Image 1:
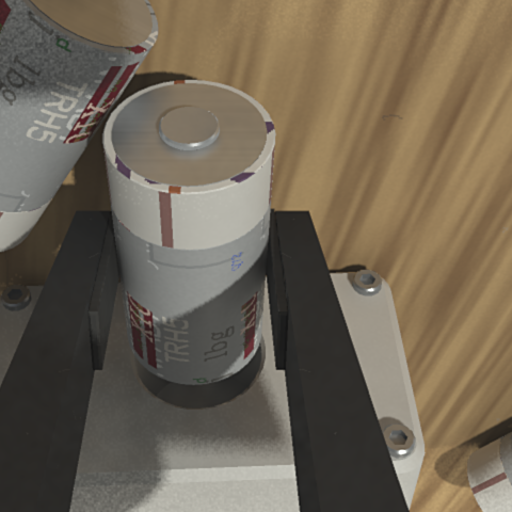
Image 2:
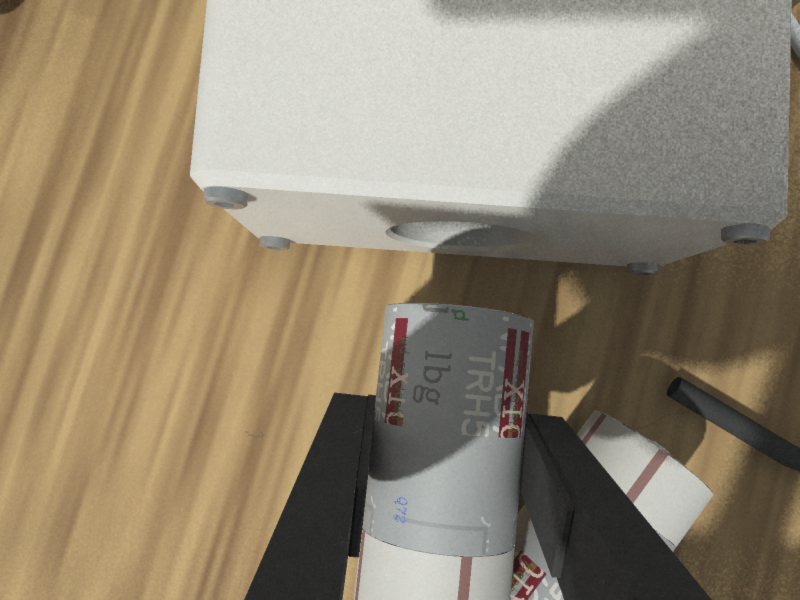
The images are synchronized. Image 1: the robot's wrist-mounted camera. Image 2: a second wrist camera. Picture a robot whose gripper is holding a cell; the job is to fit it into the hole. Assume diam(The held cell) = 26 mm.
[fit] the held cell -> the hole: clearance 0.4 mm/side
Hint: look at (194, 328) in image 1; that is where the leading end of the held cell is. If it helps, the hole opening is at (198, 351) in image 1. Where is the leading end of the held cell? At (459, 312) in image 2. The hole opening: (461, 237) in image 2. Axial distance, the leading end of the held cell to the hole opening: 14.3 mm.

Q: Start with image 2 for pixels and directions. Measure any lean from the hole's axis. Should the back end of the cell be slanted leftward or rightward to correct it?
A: It should be slanted rightward.
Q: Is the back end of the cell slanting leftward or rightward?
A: It slants leftward.
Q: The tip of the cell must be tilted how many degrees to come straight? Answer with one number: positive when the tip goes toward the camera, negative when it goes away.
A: +2°
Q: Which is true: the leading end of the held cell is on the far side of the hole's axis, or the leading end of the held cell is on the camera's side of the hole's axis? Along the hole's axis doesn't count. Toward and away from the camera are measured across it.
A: camera's side
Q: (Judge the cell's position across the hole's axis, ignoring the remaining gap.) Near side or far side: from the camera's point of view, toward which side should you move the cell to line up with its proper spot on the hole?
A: Far side
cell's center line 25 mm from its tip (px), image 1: (192, 242)
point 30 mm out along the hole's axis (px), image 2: (451, 400)
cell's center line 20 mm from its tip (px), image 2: (448, 427)
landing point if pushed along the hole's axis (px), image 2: (464, 232)
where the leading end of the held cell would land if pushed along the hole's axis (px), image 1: (198, 370)
